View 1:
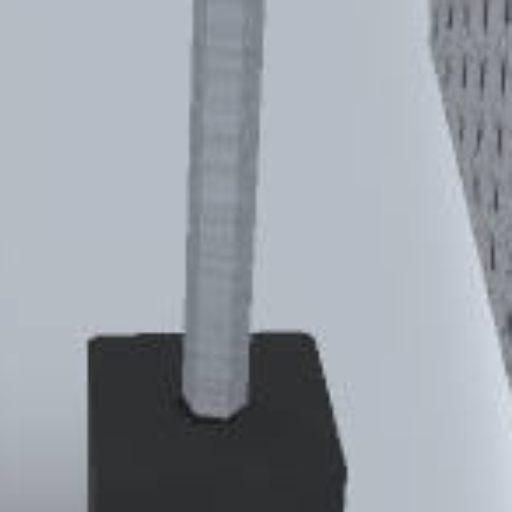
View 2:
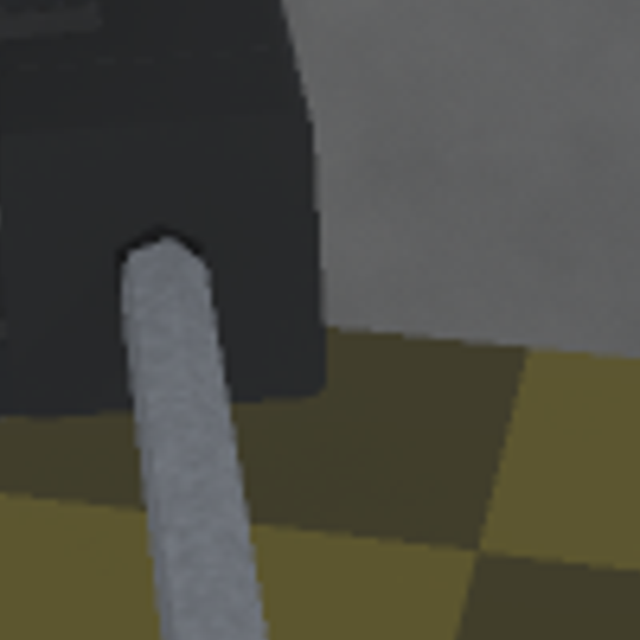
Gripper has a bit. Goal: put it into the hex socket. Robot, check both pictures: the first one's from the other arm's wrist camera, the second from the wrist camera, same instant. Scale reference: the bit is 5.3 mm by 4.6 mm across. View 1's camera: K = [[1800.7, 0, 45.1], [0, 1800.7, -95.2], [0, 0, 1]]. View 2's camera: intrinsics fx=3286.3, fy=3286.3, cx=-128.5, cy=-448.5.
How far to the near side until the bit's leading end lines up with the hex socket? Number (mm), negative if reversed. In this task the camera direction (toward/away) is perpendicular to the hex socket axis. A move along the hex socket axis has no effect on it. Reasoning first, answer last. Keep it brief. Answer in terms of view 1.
View 1: tip at (214, 401), hex socket at (210, 403)
View 2: tip at (162, 274), hex socket at (161, 268)
Let g be the gap along the axis, d the offset away from view 1's camera, and s the offset to the right in view 1
s ≈ 0.3 mm
In view 1 it looks 0.2 mm out along the axis: 0.78 g + 0.62 d = 0.2
In view 2 it looks 0.0 mm across the axis (right is positive): 0.98 d - 0.18 s = 0.0
Solving: g = 0.2 mm, d = 0.1 mm
=> 0.1
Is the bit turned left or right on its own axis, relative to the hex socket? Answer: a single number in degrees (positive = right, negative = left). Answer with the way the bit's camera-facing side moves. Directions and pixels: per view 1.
-13
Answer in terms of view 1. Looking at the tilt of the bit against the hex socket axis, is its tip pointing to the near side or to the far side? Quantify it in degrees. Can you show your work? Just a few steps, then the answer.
If it were straight, the bit would be seen about 52° from end-on
It's seen about 52° from end-on
Its rear end leans 52 - 52 = 0°
=> 0°
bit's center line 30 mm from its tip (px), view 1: (226, 74)
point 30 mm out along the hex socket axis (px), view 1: (221, 76)
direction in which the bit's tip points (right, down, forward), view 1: [0.01, 0.92, 0.39]
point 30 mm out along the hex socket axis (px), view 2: (208, 598)
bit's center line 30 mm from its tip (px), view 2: (209, 605)
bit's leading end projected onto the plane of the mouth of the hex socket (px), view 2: (162, 272)
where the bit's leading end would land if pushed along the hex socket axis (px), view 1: (214, 402)
